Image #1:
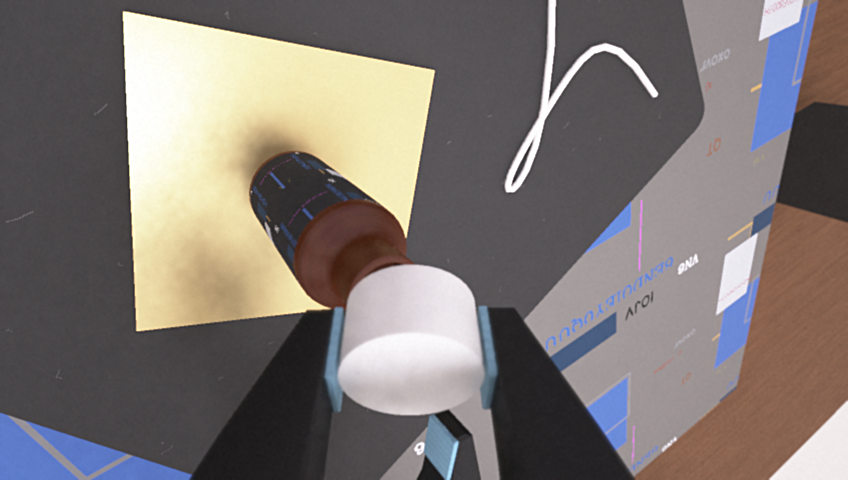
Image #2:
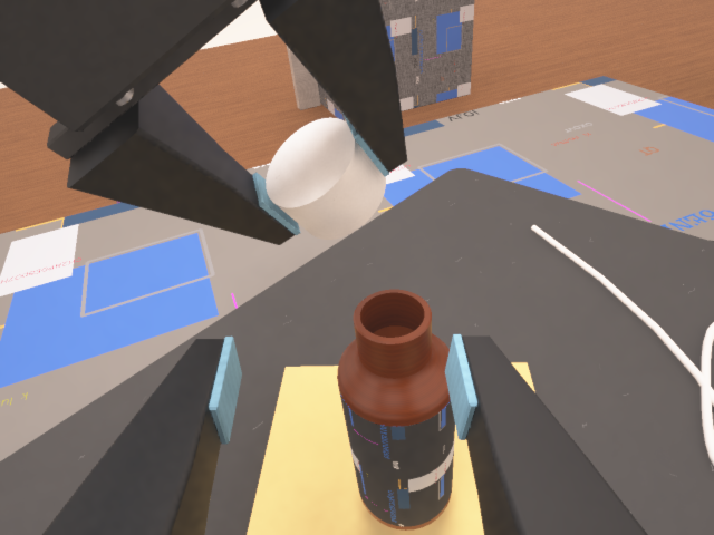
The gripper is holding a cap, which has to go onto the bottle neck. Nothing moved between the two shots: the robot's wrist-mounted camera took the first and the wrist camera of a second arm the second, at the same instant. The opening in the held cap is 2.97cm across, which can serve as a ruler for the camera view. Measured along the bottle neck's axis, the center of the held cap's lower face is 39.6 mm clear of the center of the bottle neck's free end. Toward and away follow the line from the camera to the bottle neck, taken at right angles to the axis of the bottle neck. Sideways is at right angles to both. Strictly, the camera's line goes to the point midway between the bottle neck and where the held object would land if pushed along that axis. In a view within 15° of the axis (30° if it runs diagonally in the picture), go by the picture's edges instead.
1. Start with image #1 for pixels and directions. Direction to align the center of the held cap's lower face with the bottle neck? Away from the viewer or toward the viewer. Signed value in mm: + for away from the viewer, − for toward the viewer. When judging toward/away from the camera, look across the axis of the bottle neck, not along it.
22
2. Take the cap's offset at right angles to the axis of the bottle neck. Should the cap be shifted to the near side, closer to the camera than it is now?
No
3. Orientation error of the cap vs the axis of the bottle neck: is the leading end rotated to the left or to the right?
Right
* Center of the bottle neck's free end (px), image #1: (386,292)
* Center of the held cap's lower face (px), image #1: (411,309)
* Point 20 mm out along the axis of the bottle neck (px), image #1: (413,320)
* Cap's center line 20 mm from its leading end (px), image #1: (411,376)
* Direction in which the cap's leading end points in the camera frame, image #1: [-0.03, -0.66, 0.75]
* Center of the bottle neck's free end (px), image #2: (392,313)
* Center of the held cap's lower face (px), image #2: (342,197)
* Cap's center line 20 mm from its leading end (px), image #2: (309,162)
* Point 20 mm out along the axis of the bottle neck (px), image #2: (388,270)
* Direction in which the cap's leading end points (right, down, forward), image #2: [0.50, 0.43, 0.75]
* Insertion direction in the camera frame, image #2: [0.10, 0.78, 0.61]
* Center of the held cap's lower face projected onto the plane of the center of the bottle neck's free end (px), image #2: (354,285)
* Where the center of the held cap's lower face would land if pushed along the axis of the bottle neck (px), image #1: (354,250)
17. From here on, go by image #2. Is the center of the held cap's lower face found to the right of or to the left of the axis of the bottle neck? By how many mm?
Left, 13 mm
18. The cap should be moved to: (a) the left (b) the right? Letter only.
b
